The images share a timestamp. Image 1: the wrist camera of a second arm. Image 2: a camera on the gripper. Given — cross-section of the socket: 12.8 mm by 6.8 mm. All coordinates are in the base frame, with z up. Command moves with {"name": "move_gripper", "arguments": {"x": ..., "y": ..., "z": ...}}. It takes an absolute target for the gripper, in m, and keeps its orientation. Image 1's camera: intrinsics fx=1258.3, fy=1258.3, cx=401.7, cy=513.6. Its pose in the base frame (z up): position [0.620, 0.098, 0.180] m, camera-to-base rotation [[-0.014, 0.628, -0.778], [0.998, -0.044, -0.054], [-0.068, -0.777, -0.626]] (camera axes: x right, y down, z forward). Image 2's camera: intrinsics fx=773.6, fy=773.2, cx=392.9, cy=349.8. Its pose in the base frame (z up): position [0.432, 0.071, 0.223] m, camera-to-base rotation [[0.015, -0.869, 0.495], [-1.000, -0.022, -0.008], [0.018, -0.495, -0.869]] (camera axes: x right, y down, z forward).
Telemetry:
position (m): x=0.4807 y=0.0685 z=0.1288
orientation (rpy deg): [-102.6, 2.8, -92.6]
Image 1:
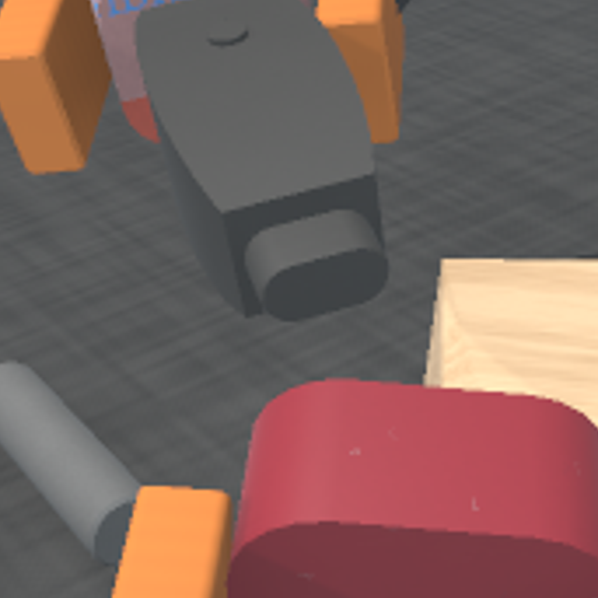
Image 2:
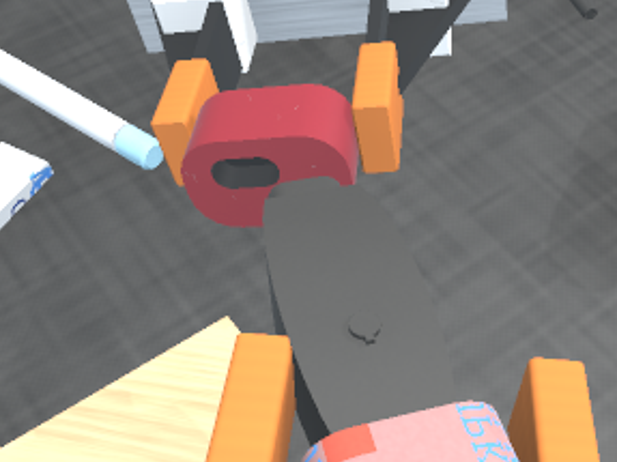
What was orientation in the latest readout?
[-102.6, 2.8, -92.6]
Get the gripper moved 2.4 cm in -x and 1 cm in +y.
{"name": "move_gripper", "arguments": {"x": 0.4567, "y": 0.0785, "z": 0.1288}}
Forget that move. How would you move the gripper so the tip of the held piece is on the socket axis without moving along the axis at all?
{"name": "move_gripper", "arguments": {"x": 0.4800, "y": 0.0815, "z": 0.1210}}
